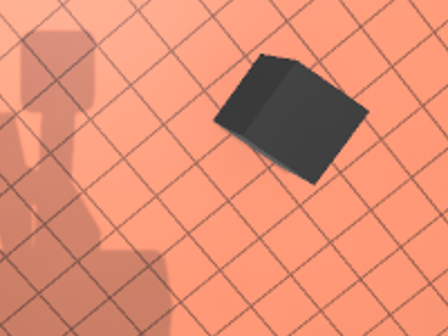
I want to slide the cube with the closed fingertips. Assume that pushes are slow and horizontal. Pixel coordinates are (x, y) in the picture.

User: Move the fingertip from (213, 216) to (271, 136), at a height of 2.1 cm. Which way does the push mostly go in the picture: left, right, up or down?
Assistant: up

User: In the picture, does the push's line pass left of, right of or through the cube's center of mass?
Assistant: Through it

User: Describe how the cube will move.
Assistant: It slides along with almost no turn.
